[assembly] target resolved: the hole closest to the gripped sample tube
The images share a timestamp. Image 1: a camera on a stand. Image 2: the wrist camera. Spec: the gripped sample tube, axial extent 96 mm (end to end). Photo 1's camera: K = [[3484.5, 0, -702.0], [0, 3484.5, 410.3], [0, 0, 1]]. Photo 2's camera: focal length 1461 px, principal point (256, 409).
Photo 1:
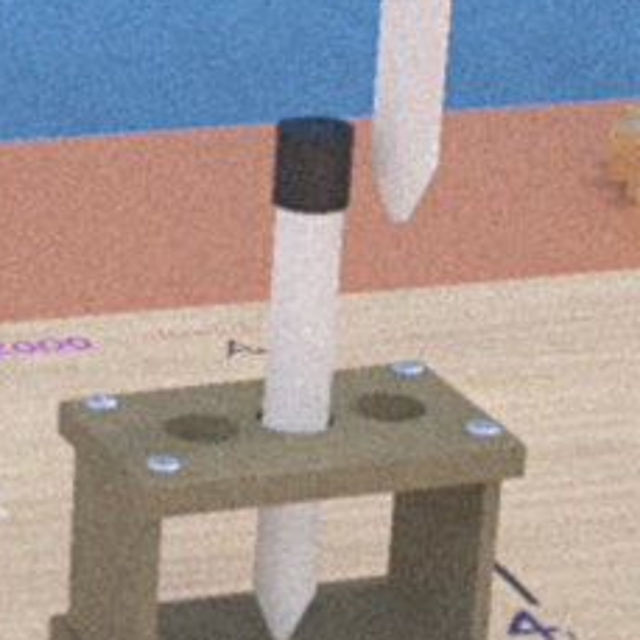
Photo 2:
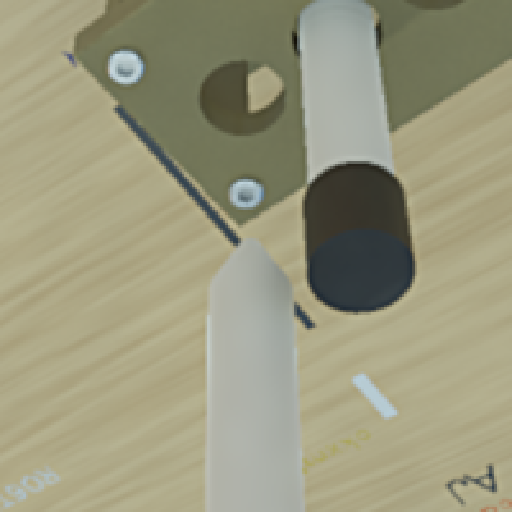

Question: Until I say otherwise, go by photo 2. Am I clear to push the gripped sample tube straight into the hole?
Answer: Yes. It's lined up and straight, so push it straight in.
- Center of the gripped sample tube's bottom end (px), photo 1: (399, 218)
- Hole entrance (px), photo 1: (388, 407)
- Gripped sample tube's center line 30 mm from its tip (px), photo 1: (412, 50)
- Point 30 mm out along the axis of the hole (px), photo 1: (401, 246)
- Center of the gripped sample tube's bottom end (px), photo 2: (250, 245)
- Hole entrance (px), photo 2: (242, 99)
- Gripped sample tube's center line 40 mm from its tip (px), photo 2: (254, 469)
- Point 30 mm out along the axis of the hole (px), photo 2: (244, 223)
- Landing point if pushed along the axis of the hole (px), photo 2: (247, 98)
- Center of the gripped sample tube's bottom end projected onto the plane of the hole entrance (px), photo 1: (384, 406)
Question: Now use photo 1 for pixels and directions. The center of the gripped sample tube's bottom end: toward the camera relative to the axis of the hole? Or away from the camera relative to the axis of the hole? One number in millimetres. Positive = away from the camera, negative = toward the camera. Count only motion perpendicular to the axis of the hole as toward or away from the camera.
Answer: 0
